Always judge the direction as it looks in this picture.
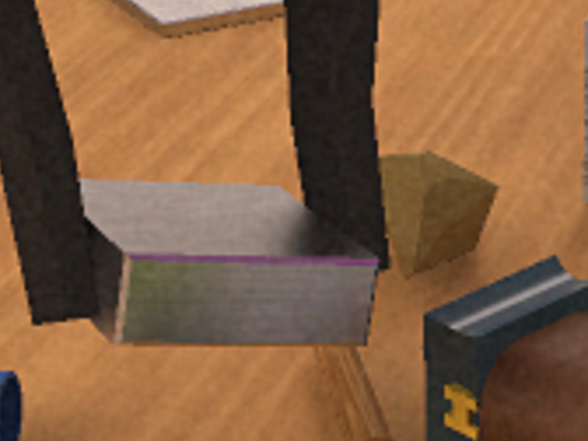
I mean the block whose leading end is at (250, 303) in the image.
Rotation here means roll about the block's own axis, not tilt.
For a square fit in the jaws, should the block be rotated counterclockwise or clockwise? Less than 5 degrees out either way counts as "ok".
counterclockwise
